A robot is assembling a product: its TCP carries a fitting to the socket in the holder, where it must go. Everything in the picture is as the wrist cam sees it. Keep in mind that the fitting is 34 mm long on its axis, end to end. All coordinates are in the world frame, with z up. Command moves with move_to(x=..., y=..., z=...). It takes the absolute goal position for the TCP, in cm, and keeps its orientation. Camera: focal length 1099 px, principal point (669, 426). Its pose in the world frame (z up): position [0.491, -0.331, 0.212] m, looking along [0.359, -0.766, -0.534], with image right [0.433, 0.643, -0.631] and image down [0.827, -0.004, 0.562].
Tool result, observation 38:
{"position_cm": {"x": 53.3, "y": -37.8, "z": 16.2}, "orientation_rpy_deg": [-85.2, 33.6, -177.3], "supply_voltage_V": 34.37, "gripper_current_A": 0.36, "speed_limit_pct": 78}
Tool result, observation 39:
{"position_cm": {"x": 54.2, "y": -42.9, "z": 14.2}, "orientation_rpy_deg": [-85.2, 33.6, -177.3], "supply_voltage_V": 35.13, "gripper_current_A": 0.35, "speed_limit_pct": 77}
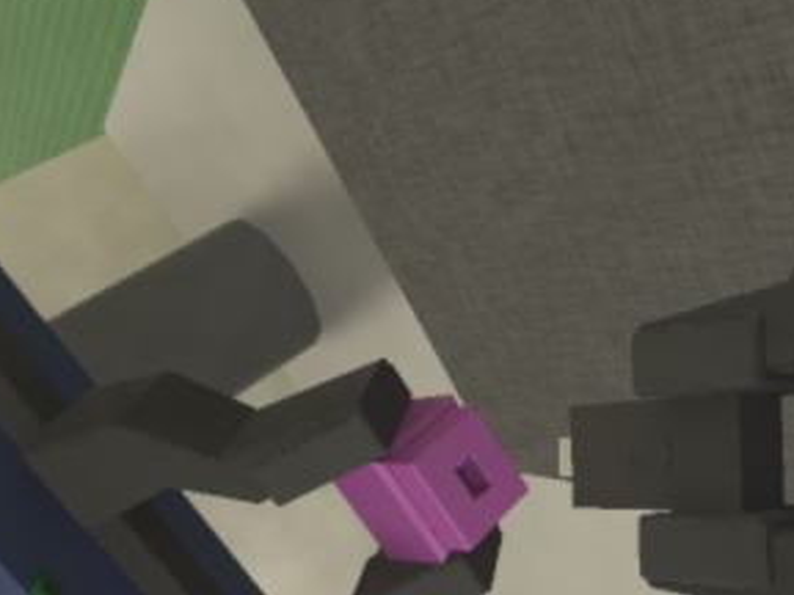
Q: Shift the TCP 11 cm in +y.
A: move_to(x=54.2, y=-31.9, z=14.2)
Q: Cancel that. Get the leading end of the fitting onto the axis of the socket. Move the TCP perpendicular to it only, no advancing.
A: move_to(x=54.4, y=-42.9, z=14.4)
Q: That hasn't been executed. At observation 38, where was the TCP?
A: {"x": 53.3, "y": -37.8, "z": 16.2}
